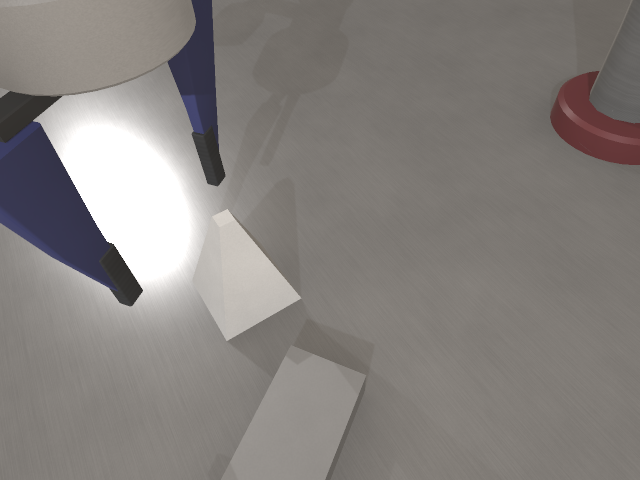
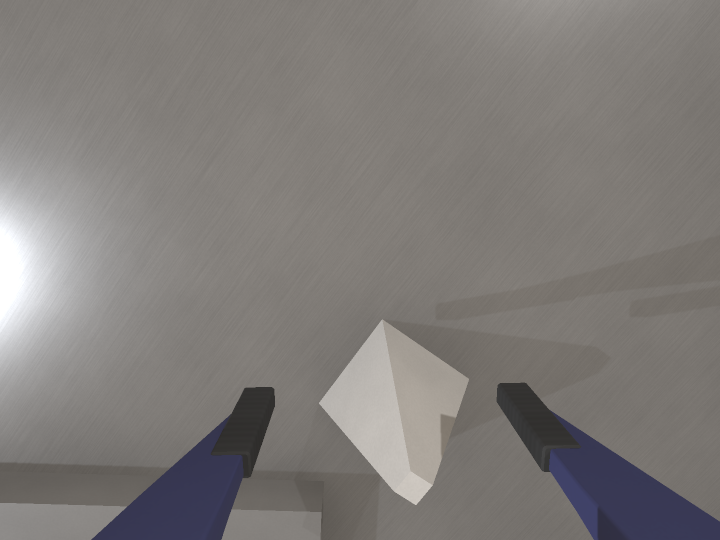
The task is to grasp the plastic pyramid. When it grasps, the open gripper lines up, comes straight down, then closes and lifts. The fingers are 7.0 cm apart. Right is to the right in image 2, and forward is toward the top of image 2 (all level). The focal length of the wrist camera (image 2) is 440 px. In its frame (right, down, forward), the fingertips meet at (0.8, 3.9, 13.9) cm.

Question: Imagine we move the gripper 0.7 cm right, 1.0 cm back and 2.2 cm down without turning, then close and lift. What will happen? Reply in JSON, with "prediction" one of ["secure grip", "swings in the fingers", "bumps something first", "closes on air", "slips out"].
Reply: {"prediction": "slips out"}

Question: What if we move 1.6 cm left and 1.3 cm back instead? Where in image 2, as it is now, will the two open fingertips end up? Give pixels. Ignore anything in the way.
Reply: (225, 435) and (443, 431)

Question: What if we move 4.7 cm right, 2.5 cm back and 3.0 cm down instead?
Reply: (409, 417) and (585, 414)
